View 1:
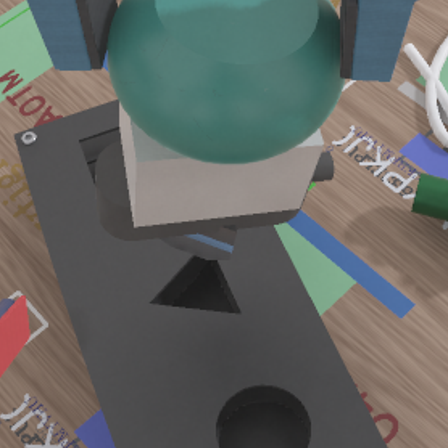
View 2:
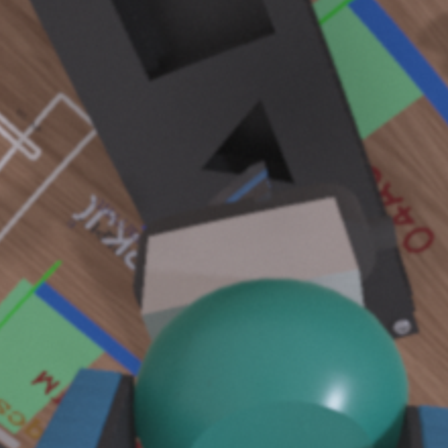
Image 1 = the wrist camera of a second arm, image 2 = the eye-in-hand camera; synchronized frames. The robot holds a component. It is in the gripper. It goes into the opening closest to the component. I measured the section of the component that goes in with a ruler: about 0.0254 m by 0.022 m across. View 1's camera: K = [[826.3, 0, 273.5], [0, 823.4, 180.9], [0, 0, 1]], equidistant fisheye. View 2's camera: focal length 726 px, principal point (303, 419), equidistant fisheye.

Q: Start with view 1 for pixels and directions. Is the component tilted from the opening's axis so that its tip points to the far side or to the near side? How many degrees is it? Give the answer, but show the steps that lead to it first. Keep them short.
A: If it were straight, the component would be seen about 31° from end-on
It's seen about 27° from end-on
Its back end leans 31 - 27 = 4° to the near side, so its tip points to the far side
Answer: 4° to the far side
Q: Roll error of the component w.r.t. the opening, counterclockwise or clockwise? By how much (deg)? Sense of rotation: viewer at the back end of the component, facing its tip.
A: 11° clockwise
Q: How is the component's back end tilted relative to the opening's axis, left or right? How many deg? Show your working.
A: Tip at (193, 243)
50 mm back along its center line: (209, 155)
If it were straight, that would be at (178, 145)
The difference has a component of 28.9 px right
At about 3.92 px/mm, that's 28.9 / 3.92 = 7.4 mm
Its back end leans asin(7.4 / 50) = 9° that way, so its tip points left
Answer: 9° right
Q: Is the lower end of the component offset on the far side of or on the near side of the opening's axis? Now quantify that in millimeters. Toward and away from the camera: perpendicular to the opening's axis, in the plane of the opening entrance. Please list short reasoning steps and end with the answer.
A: View 1: tip at (193, 243), opening at (199, 285)
View 2: tip at (243, 187), opening at (251, 151)
Let g be the gap along the axis, d the offset away from view 1's camera, and s the offset to the right in view 1
s ≈ 0.3 mm
In view 1 it looks 12.7 mm out along the axis: 0.46 g + 0.89 d = 12.7
In view 2 it looks 10.7 mm out along the axis: 0.36 g - 0.85 d - 0.37 s = 10.7
Solving: g = 28.7 mm, d = -0.6 mm
Answer: 0.6 mm to the near side
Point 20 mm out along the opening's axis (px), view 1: (194, 256)
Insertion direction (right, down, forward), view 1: [0.00, 0.57, 0.82]
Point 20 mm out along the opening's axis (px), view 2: (245, 174)
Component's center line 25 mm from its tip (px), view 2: (248, 230)
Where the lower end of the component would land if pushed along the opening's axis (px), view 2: (253, 152)
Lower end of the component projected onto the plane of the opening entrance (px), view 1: (200, 286)
